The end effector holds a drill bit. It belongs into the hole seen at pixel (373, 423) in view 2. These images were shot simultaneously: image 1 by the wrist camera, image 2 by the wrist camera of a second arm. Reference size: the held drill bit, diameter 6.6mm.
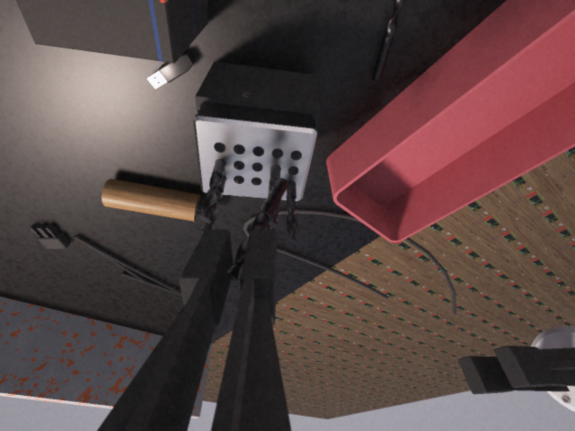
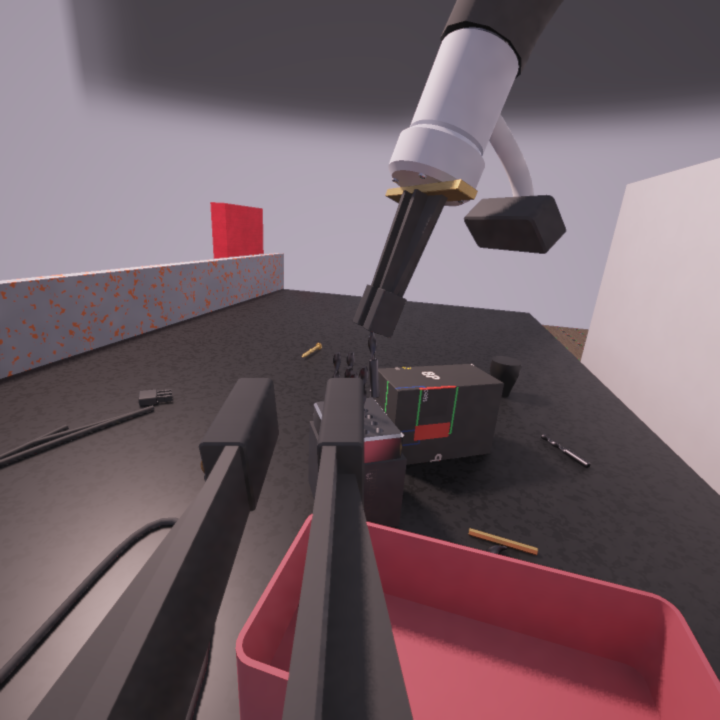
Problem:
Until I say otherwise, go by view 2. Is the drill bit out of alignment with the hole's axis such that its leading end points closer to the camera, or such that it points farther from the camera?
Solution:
Closer

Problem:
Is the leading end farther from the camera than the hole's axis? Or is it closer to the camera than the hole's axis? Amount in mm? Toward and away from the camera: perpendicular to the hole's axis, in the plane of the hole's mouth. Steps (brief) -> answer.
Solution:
View 2: leading end at (375,397), hole at (373,423)
View 1: leading end at (283,182), hole at (277,153)
Let g be the gap along the axis, d the offset away from view 2's camera, and s the offset to the right in view 2
s ≈ -0.7 mm
In view 2 it looks 18.6 mm out along the axis: 0.88 g + 0.47 d = 18.6
In view 1 it looks 3.3 mm across the axis (right is positive): -0.89 d + 0.45 s = 3.3
Solving: g = 23.3 mm, d = -4.1 mm
Answer: Closer, 4.1 mm

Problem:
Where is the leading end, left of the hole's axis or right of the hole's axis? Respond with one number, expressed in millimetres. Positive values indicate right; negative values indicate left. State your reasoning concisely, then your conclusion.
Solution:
Leading end at (375,397), hole at (373,423)
Gap along the axis ≈ 23.2 mm
Pushed straight in, it lands at (372,425)
Its miss has a component of 0.9 px left
Scale that way ≈ 1.33 px/mm
Offset = 0.9 / 1.33 = 0.7 mm
Answer: -0.7
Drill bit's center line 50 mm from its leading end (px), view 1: (244,253)
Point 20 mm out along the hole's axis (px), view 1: (276,174)
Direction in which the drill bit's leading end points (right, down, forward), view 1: [0.31, -0.66, 0.68]
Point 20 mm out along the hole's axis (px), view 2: (375,399)
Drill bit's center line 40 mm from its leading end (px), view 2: (372,342)
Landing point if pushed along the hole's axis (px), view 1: (283,157)

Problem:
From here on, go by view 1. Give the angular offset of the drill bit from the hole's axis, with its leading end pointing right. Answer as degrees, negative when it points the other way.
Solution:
18

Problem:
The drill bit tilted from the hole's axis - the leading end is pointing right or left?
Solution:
Right
